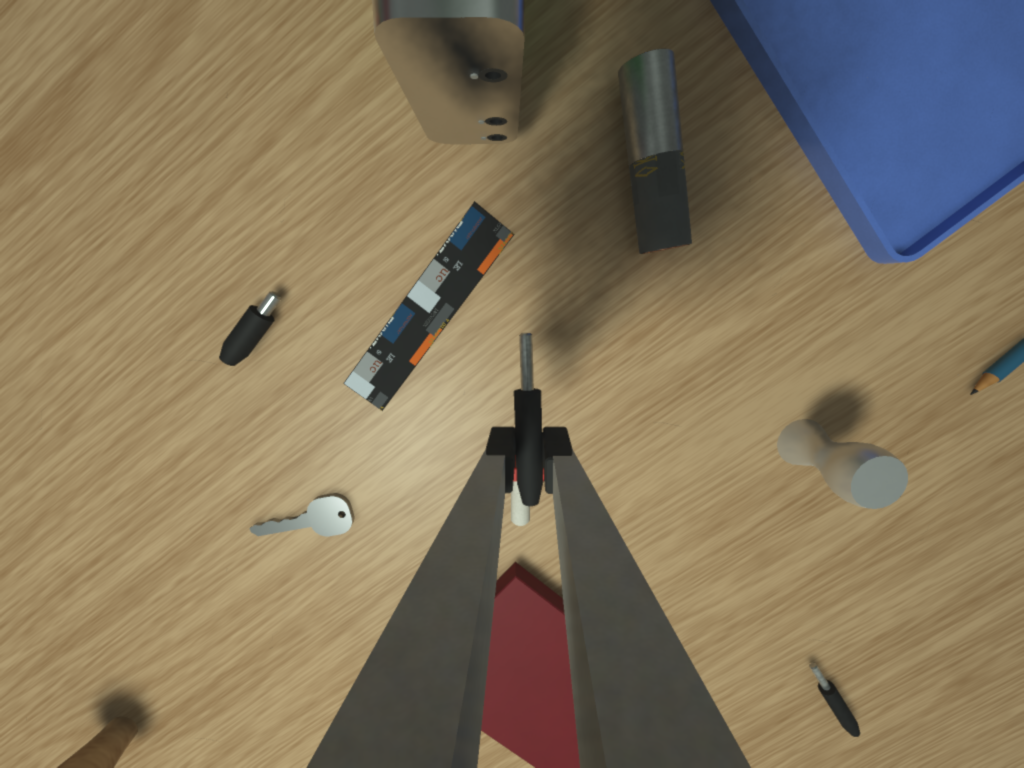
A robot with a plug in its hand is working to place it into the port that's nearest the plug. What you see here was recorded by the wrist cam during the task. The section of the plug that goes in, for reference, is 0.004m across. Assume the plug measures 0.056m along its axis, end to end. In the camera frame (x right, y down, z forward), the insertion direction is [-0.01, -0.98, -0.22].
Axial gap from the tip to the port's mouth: 67.7 mm
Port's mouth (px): (493, 75)
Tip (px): (525, 332)
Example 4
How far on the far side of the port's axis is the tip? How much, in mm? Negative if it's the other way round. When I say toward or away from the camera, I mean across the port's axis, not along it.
1.5
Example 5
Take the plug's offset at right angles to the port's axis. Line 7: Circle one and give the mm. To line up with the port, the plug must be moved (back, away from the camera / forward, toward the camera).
Forward, toward the camera, 1.5 mm
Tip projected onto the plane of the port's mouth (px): (525, 77)
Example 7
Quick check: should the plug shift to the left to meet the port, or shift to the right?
It should shift to the left.
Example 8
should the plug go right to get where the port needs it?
no
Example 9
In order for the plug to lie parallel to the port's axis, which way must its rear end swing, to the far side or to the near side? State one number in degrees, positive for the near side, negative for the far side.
0
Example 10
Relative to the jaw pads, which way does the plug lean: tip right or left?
Left
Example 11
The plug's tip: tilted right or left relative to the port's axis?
Left
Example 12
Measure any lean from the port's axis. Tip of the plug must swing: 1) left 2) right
2
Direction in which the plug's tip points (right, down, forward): [-0.04, -0.98, -0.22]
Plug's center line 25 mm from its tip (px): (528, 412)
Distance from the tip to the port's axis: 8.7 mm
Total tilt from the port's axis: 2°
